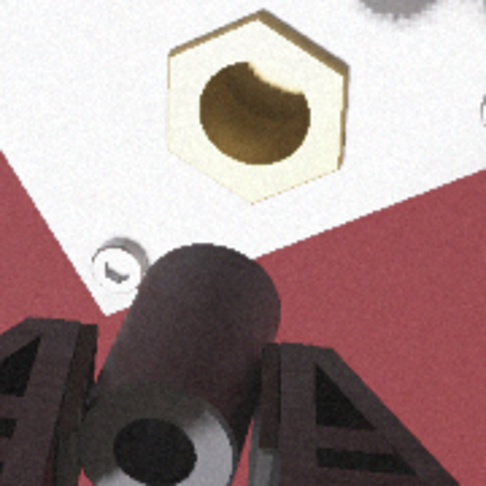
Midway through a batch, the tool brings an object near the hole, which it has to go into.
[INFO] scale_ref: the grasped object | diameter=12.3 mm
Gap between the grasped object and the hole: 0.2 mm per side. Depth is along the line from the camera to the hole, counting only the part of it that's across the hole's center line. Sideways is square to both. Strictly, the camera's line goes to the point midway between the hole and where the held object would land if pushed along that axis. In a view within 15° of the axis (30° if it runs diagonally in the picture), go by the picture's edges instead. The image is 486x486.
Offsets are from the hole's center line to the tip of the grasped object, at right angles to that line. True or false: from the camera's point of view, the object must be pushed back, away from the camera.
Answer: True
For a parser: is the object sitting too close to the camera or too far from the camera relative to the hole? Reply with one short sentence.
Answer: It is too close to the camera.
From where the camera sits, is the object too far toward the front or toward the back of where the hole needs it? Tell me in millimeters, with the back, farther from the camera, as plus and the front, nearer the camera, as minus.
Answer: -2.5 mm
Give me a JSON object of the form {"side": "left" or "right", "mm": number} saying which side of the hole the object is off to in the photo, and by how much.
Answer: {"side": "right", "mm": 3.8}
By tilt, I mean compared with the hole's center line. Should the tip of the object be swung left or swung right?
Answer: It should be swung right.
